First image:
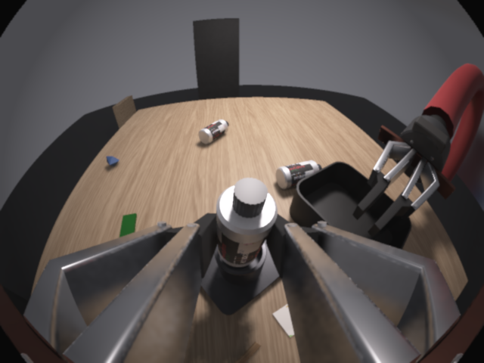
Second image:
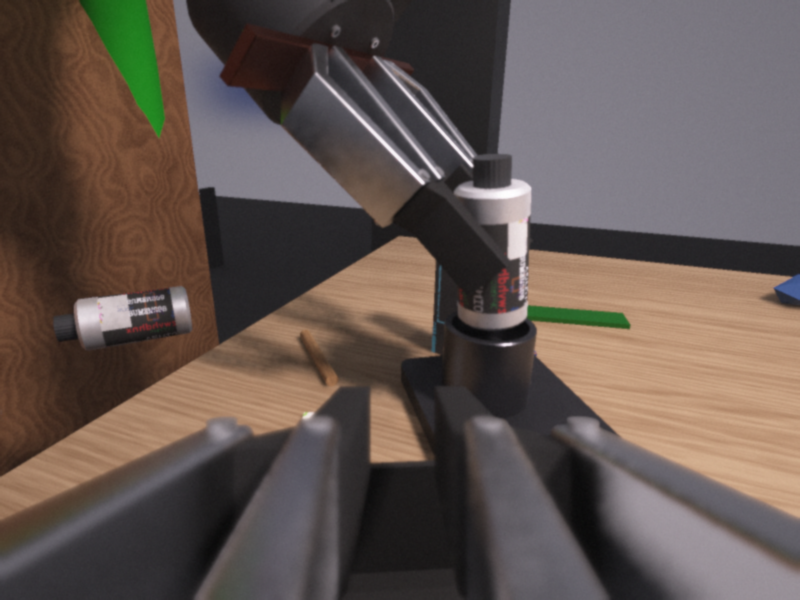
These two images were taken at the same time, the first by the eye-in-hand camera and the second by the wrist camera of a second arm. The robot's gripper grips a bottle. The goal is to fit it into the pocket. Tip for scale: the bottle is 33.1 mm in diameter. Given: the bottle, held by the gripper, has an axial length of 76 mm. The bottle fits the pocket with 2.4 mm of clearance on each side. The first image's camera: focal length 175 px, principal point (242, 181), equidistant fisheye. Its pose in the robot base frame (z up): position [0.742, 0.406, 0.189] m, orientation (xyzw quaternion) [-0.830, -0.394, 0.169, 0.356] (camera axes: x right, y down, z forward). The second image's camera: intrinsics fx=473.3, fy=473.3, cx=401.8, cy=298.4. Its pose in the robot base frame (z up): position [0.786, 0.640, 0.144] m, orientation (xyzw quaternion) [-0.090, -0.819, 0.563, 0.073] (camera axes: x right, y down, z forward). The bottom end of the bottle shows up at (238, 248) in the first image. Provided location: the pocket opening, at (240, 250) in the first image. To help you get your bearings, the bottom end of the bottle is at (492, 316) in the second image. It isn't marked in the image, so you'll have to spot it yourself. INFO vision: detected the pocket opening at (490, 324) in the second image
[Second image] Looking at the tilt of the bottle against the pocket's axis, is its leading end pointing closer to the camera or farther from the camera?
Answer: farther
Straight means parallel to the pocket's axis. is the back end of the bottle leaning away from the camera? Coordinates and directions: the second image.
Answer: no
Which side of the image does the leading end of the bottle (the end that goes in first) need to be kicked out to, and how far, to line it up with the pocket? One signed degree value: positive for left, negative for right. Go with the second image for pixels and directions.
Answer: 4.7°
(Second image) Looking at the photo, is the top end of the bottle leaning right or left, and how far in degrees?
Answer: Left, 4.7°
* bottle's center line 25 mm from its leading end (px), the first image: (240, 236)
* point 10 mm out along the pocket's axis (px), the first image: (240, 245)
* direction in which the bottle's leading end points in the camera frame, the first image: [-0.10, 0.68, 0.73]
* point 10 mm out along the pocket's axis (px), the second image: (491, 305)
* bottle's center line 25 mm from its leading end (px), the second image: (492, 268)
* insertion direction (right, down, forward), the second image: [-0.02, 0.93, 0.36]
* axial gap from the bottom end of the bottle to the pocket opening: 3.6 mm
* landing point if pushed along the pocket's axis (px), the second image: (491, 322)
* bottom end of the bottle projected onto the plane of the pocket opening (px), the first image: (238, 250)
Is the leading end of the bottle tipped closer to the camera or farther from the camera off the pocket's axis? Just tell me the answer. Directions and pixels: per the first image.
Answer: farther
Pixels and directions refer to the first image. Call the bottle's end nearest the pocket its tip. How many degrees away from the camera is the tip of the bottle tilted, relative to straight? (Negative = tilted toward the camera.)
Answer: 3.6°
